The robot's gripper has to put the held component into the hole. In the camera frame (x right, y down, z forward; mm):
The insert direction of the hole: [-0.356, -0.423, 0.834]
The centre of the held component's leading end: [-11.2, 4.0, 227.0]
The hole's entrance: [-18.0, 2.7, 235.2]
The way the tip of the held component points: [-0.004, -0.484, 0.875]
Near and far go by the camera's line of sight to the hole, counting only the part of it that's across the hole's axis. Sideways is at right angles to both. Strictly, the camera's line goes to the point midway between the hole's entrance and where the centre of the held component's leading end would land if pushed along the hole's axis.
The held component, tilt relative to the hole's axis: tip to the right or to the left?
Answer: right

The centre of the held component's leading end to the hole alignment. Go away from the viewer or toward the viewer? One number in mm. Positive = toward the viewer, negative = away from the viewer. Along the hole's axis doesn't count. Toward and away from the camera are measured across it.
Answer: -0.5

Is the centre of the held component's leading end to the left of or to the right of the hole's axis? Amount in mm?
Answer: right, 4.3 mm
